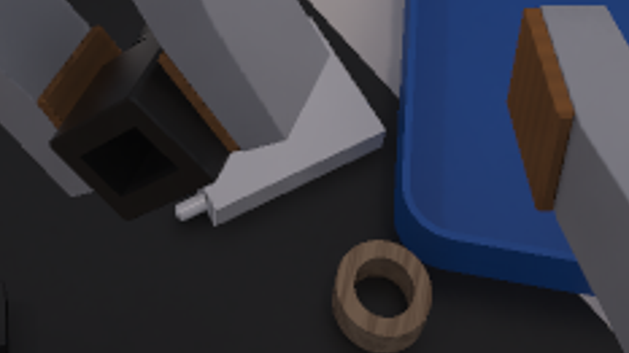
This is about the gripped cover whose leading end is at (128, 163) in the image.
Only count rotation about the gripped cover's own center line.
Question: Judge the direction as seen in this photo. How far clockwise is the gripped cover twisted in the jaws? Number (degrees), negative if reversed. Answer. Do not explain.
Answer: -9
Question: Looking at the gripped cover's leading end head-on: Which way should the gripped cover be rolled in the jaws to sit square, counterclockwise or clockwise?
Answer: clockwise
